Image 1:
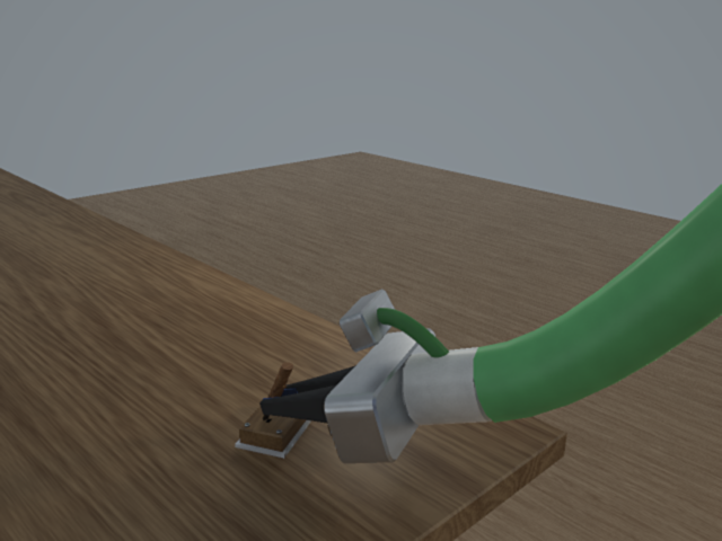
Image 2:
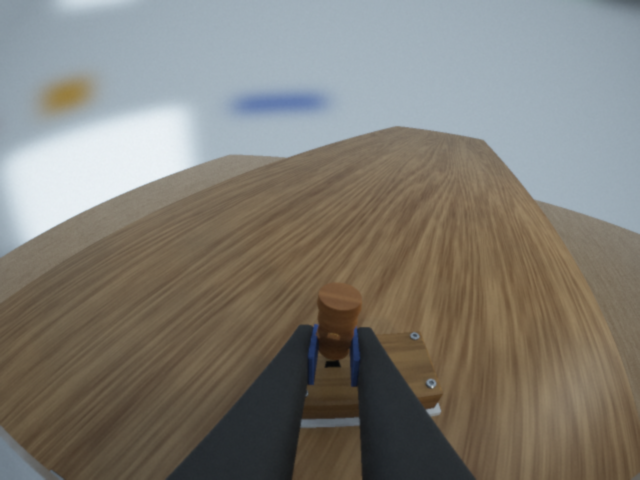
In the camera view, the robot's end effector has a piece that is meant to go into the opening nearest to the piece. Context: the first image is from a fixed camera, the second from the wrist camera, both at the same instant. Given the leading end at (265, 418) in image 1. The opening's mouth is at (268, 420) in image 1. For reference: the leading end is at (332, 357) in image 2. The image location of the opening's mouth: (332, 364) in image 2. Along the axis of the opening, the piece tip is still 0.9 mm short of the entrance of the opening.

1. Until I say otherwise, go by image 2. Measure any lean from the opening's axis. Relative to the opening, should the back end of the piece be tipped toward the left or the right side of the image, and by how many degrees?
Toward the left side, 2 degrees
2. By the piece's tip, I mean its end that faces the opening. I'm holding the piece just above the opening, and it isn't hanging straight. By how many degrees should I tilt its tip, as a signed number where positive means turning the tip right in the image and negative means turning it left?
2°
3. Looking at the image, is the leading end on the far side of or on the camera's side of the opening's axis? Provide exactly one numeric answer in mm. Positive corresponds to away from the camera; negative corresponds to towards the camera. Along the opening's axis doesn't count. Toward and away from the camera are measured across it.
3.8
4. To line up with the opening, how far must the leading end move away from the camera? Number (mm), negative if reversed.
-3.8
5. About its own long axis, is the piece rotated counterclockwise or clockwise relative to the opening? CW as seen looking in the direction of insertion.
Clockwise
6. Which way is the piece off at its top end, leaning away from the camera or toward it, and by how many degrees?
Toward the camera, 22°
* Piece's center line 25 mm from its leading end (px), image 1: (273, 398)
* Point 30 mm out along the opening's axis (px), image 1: (268, 392)
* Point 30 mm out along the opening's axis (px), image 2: (334, 321)
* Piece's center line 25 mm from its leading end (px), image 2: (334, 340)
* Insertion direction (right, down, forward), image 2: [-0.01, 0.87, 0.50]
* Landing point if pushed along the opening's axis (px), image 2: (332, 358)
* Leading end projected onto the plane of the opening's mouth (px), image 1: (265, 419)
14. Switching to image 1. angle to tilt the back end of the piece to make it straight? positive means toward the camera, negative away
-10°
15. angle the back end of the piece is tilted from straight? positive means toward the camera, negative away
+10°
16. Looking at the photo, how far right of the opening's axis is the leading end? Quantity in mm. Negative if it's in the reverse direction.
-3.4
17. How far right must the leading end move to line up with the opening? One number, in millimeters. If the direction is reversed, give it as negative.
3.4
